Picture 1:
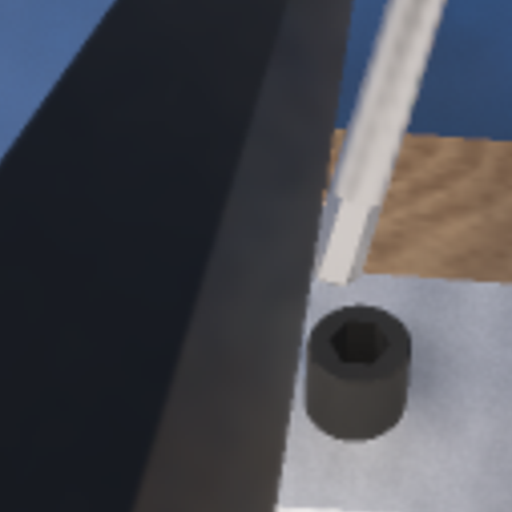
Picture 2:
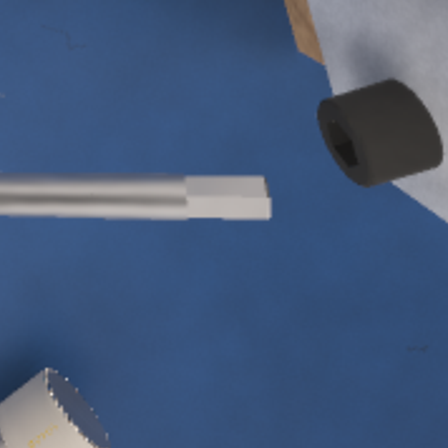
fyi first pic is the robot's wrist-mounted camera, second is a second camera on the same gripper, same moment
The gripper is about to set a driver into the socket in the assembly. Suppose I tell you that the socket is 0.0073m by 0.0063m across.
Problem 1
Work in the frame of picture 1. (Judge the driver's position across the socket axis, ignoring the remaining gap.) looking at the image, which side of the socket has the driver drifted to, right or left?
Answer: left
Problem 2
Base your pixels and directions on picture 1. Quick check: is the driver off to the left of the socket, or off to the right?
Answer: It's off to the left.
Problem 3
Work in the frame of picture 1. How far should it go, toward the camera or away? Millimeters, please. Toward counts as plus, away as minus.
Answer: -1.3 mm
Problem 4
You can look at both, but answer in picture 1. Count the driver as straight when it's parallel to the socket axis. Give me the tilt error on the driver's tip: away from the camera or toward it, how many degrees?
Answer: Toward the camera, 15.2°
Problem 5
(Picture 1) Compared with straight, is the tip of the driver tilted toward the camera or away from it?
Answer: The tip is tilted 15.2° toward the camera.
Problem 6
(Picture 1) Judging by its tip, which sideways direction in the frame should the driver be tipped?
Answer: Right
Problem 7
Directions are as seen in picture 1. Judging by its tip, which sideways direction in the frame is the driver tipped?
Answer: Left
